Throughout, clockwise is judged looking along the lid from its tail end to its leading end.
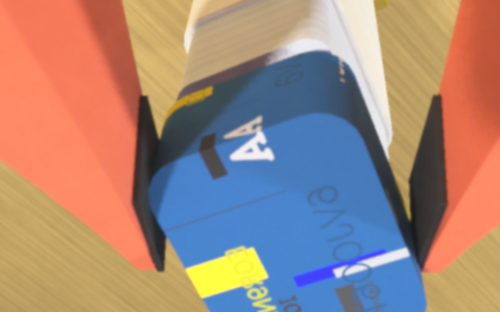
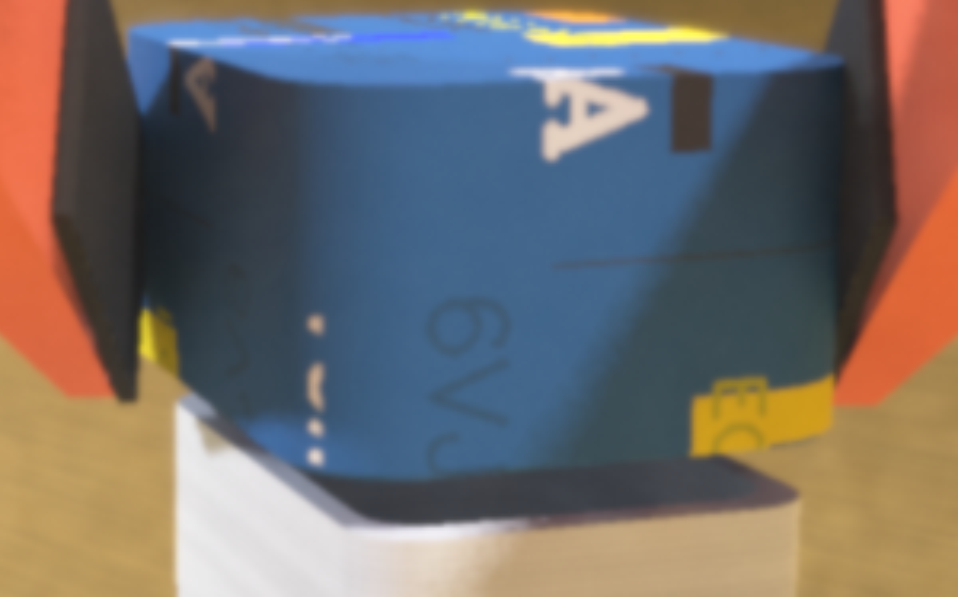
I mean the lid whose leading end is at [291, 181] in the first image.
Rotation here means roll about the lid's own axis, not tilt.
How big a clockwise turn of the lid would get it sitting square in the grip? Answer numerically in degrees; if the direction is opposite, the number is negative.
22
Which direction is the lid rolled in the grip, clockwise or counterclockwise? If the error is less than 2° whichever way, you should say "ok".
Counterclockwise
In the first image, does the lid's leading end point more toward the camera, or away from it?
Away
